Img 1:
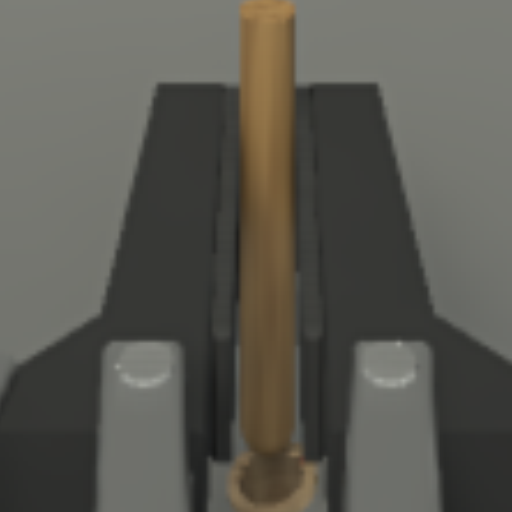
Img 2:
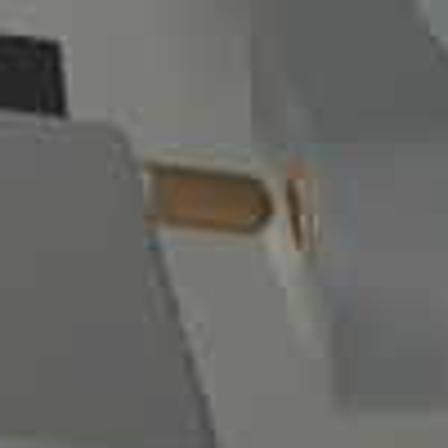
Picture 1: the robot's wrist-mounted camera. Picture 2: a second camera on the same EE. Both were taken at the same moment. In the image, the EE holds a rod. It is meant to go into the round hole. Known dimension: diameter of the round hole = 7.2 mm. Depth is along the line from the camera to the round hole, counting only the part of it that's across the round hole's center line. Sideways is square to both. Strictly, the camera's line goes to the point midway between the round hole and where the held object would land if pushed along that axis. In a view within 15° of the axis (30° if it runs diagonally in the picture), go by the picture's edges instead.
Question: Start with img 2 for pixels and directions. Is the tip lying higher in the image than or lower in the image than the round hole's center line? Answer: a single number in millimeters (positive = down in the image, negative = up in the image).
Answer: -0.5
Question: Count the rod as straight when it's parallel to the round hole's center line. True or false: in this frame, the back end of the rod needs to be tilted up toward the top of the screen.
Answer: False
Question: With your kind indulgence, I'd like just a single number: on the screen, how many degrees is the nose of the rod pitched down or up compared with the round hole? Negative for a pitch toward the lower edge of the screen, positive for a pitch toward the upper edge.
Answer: -8°
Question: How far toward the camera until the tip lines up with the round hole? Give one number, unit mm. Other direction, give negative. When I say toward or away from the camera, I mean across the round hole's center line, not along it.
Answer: 0.9
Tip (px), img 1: (267, 448)
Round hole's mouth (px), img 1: (271, 476)
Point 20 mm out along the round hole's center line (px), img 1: (243, 303)
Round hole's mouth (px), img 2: (294, 211)
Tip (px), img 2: (272, 207)
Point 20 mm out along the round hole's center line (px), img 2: (122, 220)
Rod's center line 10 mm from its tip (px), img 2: (186, 197)
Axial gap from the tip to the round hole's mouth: 2.4 mm
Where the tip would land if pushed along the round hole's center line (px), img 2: (292, 206)
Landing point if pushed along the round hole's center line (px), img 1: (270, 468)
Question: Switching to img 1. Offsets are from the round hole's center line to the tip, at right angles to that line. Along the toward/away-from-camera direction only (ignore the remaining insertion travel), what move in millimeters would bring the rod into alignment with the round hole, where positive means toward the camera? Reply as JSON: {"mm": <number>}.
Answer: {"mm": 1.0}
